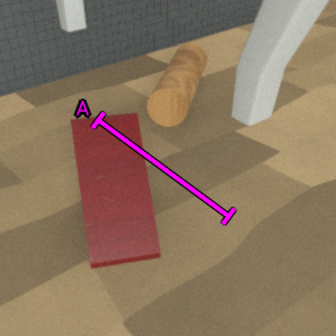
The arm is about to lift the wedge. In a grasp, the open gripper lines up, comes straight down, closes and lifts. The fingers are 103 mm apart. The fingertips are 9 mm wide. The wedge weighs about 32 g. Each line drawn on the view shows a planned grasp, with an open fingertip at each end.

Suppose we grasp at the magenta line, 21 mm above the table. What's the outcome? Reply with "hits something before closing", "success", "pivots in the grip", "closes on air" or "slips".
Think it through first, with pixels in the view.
Open fingertips: (98, 120) and (228, 216)
Way in: clear.
The fingers overlap it by 23 mm from their tips.
They meet a corner or a slope.
That's too steep for friction to hold.
Answer: slips
